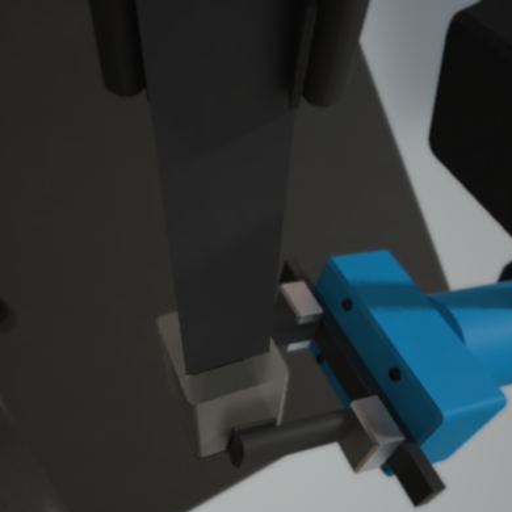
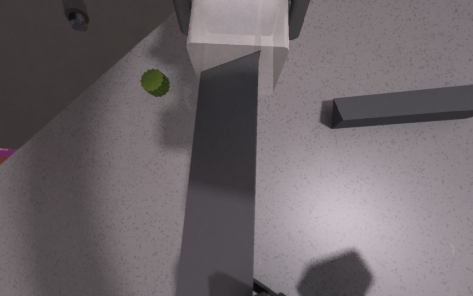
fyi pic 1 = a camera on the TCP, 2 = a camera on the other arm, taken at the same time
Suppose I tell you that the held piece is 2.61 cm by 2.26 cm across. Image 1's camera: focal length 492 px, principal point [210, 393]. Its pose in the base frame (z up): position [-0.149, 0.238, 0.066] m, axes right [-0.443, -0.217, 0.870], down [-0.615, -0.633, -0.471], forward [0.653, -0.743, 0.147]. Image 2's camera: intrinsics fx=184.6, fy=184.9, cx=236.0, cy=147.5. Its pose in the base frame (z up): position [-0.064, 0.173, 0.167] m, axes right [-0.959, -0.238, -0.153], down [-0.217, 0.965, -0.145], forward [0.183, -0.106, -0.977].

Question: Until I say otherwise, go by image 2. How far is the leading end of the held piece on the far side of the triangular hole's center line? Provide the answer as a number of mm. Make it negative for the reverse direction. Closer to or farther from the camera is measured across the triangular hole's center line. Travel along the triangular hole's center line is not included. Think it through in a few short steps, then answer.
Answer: Image 2: tip at [236, 74], triangular hole at [237, 74]
Image 1: tip at [219, 344], triangular hole at [220, 344]
Let g be the gap along the axis, d the offset away from image 2's camera, and s the offset to the right in image 2
s ≈ -0.2 mm
In image 2 it looks 0.2 mm out along the axis: 0.81 g + 0.58 d = 0.2
In image 1 it looks -0.2 mm across the axis (right is positive): -0.95 d + 0.3 s = -0.2
Solving: g = 0.1 mm, d = 0.1 mm
So: 0.1
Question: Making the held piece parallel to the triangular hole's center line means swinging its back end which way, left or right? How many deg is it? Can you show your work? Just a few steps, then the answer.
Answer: Tip at [236, 74]
50 mm back along its center line: [229, 200]
If it were straight, that would be at [229, 200]
The difference has a component of 0.1 px left
At about 2.87 px/mm, that's 0.1 / 2.87 = 0.0 mm
Its back end leans asin(0.0 / 50) = 0° that way
So: 0°
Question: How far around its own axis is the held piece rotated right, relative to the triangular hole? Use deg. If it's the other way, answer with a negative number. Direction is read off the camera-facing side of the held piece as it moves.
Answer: 0
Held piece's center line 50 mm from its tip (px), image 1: [215, 200]
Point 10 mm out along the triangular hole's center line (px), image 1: [219, 323]
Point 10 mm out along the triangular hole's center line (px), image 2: [235, 95]
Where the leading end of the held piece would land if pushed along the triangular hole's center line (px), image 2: [236, 74]
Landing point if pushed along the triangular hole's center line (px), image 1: [219, 344]
